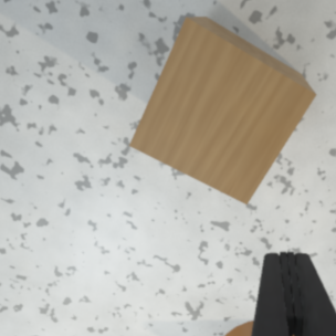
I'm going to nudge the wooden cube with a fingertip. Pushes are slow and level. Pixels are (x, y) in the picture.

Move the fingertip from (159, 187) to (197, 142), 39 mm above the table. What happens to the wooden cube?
It slides along with almost no turn.
